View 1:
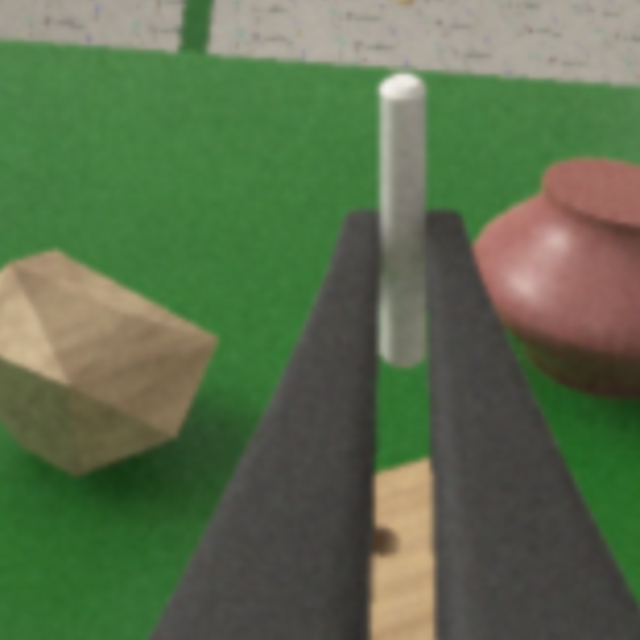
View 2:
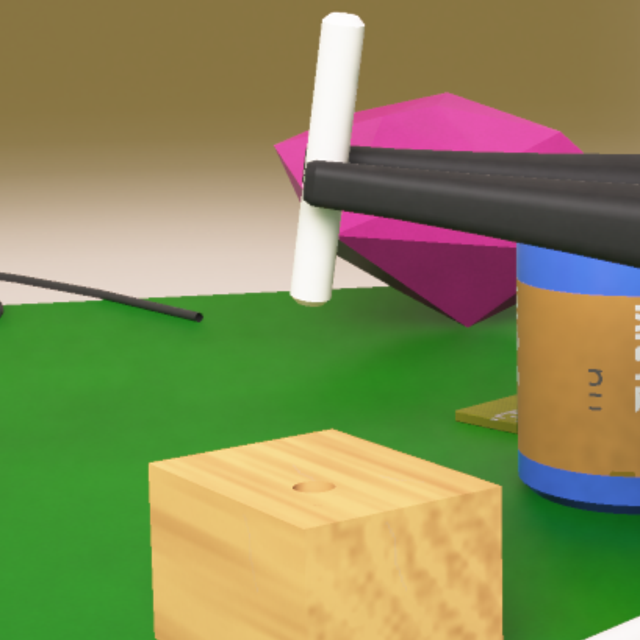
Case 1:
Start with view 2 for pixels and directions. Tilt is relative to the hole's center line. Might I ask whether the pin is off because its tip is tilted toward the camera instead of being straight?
No
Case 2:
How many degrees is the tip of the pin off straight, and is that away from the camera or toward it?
7°, away from the camera
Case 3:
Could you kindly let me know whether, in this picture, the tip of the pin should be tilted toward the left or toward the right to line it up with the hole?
The tip should be tilted toward the right.
